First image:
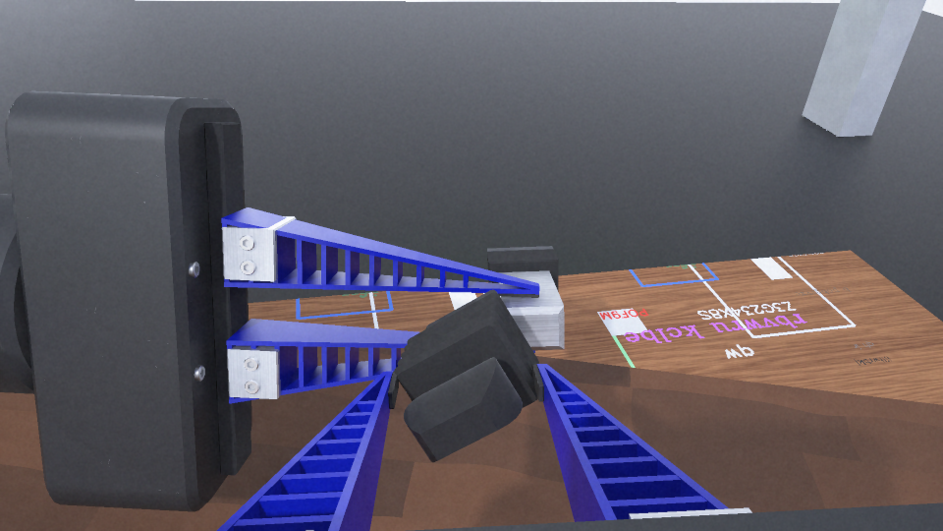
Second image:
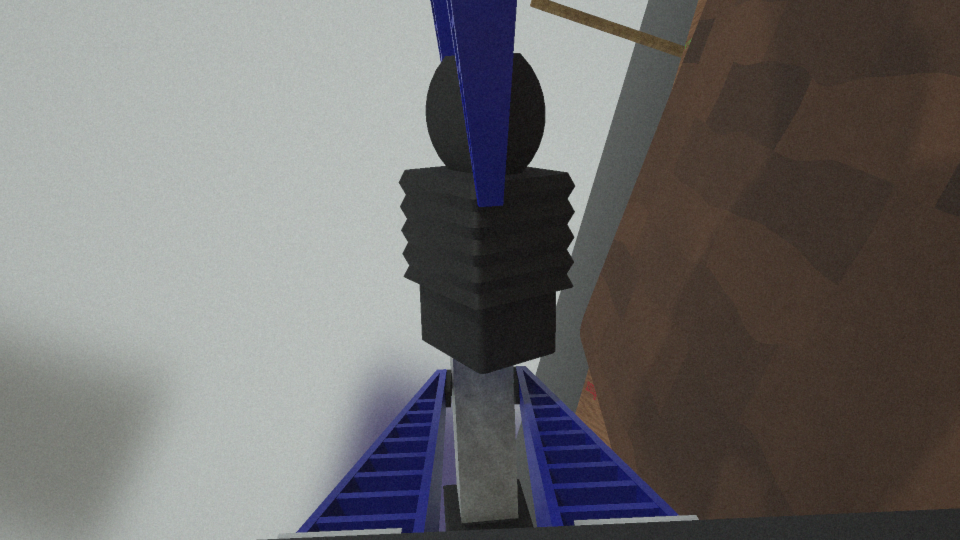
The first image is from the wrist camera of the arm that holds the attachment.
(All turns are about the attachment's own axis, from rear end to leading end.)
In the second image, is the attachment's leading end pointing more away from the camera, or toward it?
away

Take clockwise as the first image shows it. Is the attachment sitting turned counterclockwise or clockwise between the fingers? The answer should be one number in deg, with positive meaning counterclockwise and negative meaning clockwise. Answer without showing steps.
29

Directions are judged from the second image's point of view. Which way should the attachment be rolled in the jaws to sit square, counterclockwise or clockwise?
clockwise
